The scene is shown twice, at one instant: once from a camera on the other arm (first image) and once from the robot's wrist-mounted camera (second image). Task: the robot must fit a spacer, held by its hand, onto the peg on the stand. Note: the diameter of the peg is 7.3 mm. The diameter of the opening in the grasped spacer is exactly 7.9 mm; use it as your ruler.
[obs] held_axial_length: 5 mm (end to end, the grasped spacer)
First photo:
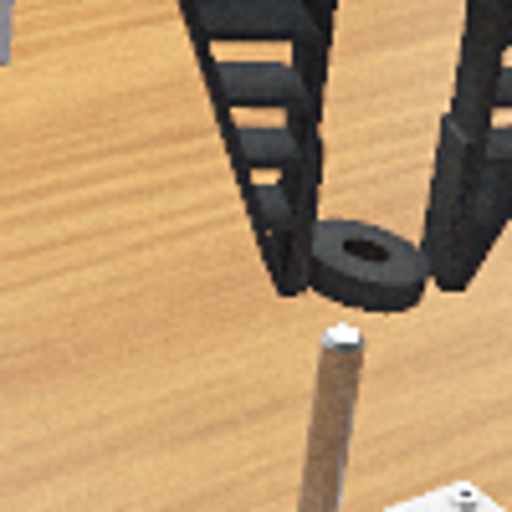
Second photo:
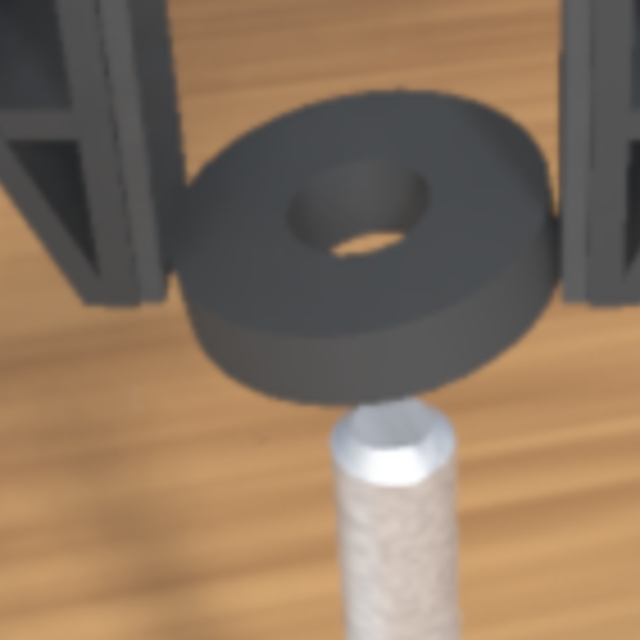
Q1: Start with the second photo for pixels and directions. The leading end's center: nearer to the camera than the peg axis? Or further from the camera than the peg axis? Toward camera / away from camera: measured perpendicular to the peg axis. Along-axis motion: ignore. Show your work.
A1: The second photo: leading end at (376, 279), peg at (391, 423)
The first photo: leading end at (357, 280), peg at (344, 333)
Let g be the gap along the axis, d the offset away from the second photo's camera, and s the offset to the right in the second photo
s ≈ -0.4 mm
In the second photo it looks 8.1 mm out along the axis: 0.73 g + 0.69 d = 8.1
In the first photo it looks 8.5 mm out along the axis: 0.86 g - 0.47 d - 0.21 s = 8.5
Solving: g = 10.3 mm, d = 0.9 mm
Answer: Further
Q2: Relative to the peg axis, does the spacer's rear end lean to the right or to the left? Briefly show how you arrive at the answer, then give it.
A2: Leading end at (376, 279)
10 mm back along its center line: (341, 137)
If it were straight, that would be at (368, 134)
The difference has a component of 27.6 px to the left
At about 19.1 px/mm, that's 27.6 / 19.1 = 1.4 mm
Its rear end leans asin(1.4 / 10) = 8° that way, so its leading end points to the right
Answer: Left
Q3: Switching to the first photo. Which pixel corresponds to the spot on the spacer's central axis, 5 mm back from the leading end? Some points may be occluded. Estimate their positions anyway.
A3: (365, 252)
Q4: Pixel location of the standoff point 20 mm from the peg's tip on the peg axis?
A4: (360, 222)
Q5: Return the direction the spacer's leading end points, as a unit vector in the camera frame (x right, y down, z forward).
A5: [-0.26, 0.86, 0.43]
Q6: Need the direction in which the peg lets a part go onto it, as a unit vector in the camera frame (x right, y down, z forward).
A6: [-0.13, 0.86, 0.50]
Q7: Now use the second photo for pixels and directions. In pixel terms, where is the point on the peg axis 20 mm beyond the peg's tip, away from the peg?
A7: (378, 147)
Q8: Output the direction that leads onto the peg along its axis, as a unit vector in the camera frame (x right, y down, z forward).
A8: [0.00, 0.75, 0.66]
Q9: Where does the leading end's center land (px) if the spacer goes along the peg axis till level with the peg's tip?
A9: (383, 413)
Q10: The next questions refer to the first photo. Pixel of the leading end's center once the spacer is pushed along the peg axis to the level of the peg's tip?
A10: (349, 336)
